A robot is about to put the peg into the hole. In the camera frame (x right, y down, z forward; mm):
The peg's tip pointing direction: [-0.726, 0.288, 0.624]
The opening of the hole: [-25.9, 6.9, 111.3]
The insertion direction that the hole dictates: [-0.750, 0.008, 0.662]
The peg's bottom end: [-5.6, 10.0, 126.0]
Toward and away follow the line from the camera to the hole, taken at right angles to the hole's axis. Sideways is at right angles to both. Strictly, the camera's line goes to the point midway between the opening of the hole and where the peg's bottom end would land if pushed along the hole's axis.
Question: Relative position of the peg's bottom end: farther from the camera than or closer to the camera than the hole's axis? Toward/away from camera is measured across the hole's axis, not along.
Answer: Farther
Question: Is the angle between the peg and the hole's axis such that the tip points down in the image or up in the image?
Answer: Down
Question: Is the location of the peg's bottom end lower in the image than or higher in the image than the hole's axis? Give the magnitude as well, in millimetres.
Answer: 0.7 mm lower
